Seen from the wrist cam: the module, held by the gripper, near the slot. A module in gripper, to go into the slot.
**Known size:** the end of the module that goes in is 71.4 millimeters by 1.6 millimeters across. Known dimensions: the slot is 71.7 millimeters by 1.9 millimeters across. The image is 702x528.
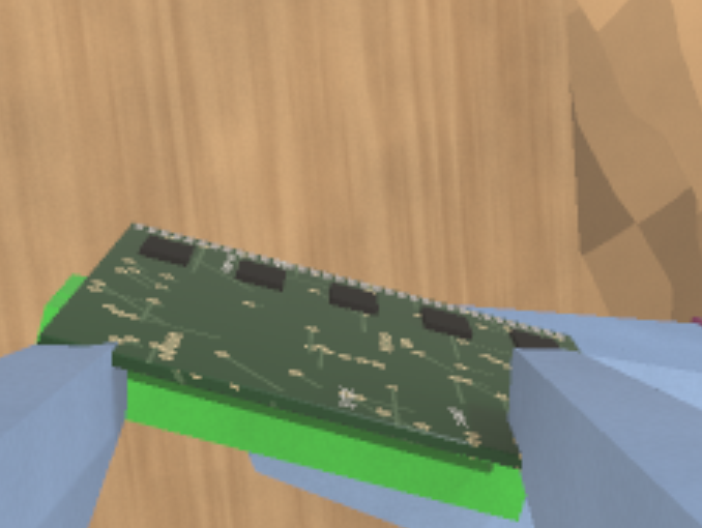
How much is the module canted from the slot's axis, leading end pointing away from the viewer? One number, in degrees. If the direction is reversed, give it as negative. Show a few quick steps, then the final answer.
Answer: If it were straight, the module would be seen about 14° from end-on
It's seen about 14° from end-on
Its back end leans 14 - 14 = 0°
Answer: 0
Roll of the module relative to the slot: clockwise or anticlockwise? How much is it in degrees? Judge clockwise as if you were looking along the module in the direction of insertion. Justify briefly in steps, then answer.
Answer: Across its leading end, its midline runs from [140, 229] to [559, 337]
Matched to the slot, that would run from [141, 227] to [559, 339]
So it's rolled about 0°
Answer: 0°
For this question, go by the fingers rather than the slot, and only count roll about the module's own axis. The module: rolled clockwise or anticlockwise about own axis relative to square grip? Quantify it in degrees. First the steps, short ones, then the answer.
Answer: Across its leading end, its midline runs from [140, 229] to [559, 337]
Square in the fingers, that would run from [134, 276] to [567, 291]
So it's rolled about 13° clockwise
Answer: 13° clockwise
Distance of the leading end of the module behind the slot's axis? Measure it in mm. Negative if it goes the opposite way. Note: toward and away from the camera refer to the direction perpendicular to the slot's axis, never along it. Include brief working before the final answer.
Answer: Leading end at [352, 283], slot at [285, 414]
Gap along the axis ≈ 7.0 mm
Pushed straight in, it lands at [351, 273]
Its miss has a component of 143.8 px toward the viewer
Scale that way ≈ 5.9 px/mm
Offset = 143.8 / 5.9 = 24.4 mm
Answer: -24.4
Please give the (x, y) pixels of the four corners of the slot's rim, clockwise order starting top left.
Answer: [82, 356], [487, 462], [484, 472], [79, 367]
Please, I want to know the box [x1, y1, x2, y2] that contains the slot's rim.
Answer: [79, 356, 487, 472]
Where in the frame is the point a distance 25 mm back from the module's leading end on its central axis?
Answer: [354, 326]
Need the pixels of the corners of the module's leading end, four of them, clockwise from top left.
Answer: [142, 224], [561, 333], [558, 342], [139, 233]
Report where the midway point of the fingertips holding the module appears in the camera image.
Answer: [319, 379]
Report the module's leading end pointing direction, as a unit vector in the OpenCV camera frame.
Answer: [-0.02, -0.13, 0.99]
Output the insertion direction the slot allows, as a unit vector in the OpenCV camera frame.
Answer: [-0.02, -0.13, 0.99]
